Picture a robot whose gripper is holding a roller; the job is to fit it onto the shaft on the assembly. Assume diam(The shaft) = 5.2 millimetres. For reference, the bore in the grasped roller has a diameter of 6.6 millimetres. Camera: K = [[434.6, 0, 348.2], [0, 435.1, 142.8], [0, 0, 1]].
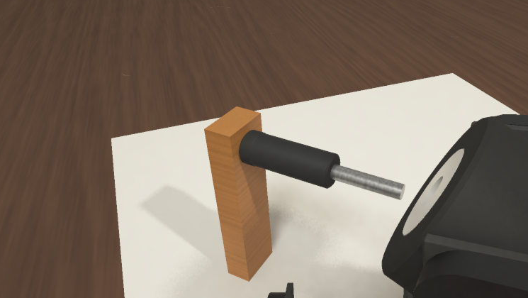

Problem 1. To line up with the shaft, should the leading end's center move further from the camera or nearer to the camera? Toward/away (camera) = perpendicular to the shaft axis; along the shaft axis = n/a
further

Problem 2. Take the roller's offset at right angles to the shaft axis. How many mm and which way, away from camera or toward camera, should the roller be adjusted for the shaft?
56.4 mm away from the camera.

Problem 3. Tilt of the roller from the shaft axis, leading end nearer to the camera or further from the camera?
nearer

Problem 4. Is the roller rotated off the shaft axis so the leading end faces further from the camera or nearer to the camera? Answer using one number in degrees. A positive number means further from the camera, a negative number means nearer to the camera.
-16

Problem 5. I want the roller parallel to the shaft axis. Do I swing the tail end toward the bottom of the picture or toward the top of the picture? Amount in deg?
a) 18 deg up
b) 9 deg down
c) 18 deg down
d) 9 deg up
a

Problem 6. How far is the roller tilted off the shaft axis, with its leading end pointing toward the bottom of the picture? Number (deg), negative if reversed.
-18
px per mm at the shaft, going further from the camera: 0.6
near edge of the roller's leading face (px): (445, 203)
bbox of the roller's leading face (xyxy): [379, 114, 490, 271]
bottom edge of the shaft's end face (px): (400, 200)
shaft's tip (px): (402, 192)
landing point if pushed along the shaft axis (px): (354, 168)
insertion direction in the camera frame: [-0.91, -0.25, 0.32]
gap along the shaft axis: 15.1 mm
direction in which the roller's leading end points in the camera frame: [-0.82, -0.57, 0.07]
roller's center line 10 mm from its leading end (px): (479, 224)
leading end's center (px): (432, 191)

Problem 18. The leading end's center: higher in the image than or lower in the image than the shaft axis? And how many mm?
higher, 2.1 mm

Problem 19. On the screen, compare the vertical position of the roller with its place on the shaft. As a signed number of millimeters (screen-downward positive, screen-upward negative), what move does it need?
+2.1 mm
